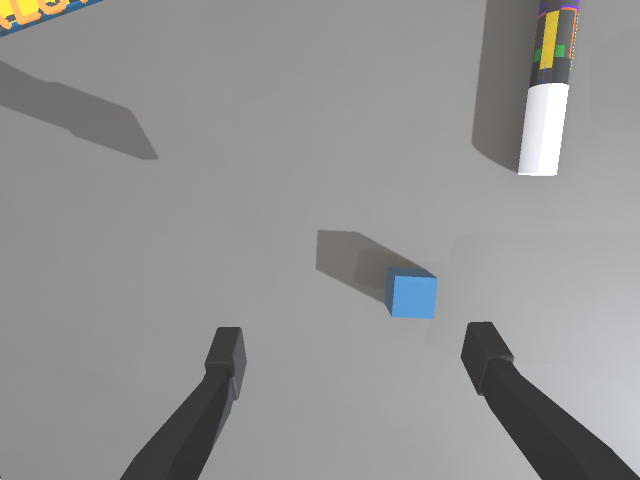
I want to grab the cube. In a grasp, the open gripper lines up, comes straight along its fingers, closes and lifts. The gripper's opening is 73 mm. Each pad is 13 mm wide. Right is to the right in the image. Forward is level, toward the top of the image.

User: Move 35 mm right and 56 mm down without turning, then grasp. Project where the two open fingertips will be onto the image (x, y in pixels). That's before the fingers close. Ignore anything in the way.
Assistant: (340, 297) and (490, 294)

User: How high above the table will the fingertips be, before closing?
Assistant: 15 mm

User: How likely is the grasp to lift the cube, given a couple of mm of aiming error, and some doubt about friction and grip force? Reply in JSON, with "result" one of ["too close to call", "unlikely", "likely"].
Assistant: {"result": "likely"}

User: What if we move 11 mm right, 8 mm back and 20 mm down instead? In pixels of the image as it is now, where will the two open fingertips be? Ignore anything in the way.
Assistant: (282, 343) and (469, 339)

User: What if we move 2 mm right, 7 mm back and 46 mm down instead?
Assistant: (270, 316) and (428, 313)
